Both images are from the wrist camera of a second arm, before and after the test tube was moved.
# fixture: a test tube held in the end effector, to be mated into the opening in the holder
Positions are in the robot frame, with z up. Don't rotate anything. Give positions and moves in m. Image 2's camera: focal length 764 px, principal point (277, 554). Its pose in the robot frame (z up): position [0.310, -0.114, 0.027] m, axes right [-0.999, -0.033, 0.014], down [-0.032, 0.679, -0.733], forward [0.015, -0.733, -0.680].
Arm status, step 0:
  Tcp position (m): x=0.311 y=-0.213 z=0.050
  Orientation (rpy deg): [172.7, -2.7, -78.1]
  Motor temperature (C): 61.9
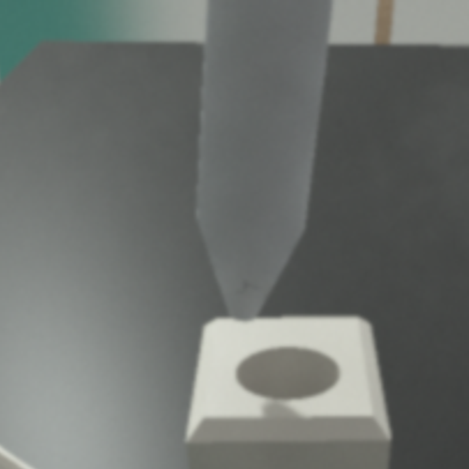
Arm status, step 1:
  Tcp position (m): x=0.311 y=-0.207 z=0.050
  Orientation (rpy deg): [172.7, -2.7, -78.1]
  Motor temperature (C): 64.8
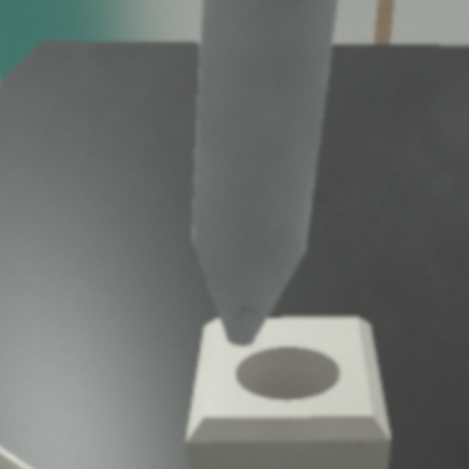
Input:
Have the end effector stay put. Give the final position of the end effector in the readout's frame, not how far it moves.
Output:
x=0.311 y=-0.207 z=0.050
